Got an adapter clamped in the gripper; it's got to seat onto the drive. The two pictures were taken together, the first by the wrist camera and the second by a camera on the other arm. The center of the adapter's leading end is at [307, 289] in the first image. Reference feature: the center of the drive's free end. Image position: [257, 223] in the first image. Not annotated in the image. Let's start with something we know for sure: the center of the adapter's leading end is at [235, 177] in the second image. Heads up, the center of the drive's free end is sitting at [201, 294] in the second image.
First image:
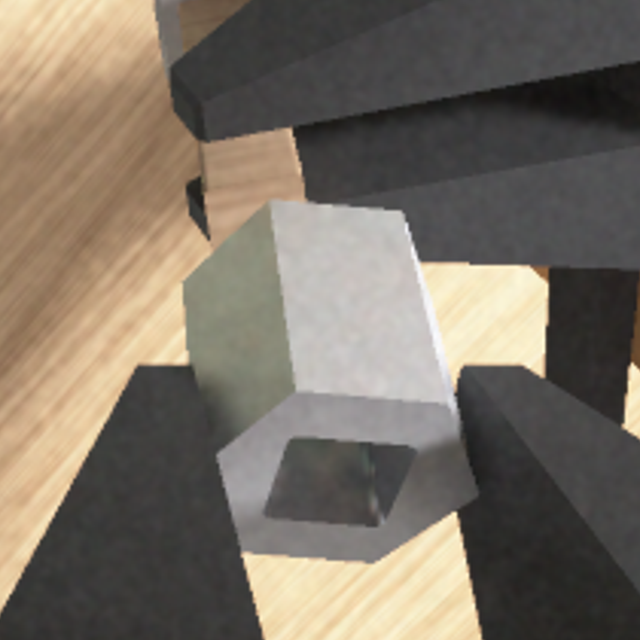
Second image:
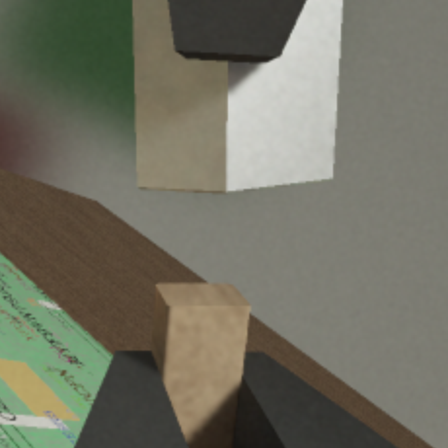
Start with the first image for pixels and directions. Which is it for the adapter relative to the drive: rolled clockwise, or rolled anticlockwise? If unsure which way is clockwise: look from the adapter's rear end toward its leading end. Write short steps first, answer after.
Across its leading end, its midline runs from [189, 279] to [424, 300]
Matched to the drive, that would run from [188, 306] to [429, 272]
So it's rolled about 18° clockwise
Answer: Clockwise
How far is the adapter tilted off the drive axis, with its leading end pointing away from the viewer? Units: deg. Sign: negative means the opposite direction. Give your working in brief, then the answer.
Leading end at [307, 289]
20 mm back along its center line: [333, 459]
If it were straight, that would be at [340, 442]
The difference has a component of 15.6 px away from the viewer
At about 9.14 px/mm, that's 15.6 / 9.14 = 1.7 mm
Its rear end leans asin(1.7 / 20) = 5° that way, so its leading end points toward the viewer
Answer: -5
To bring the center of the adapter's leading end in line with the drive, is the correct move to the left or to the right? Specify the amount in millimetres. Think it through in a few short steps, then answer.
Leading end at [307, 289], drive at [257, 223]
Gap along the axis ≈ 14.0 mm
Pushed straight on, it lands at [288, 203]
Its miss has a component of 33.7 px to the right
Scale that way ≈ 10.58 px/mm
Offset = 33.7 / 10.58 = 3.2 mm
Answer: 3.2 mm left
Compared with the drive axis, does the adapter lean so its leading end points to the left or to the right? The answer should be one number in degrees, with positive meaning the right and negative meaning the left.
2
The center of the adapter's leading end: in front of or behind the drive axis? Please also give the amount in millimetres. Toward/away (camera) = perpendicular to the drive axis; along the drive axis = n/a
1.5 mm in front
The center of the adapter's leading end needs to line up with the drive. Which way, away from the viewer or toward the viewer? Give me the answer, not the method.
Away
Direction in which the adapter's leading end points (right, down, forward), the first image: [0.04, -0.74, 0.67]
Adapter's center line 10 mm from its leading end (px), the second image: [237, 80]
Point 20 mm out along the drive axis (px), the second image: [219, 117]
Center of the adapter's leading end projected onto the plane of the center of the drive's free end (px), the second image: [221, 301]
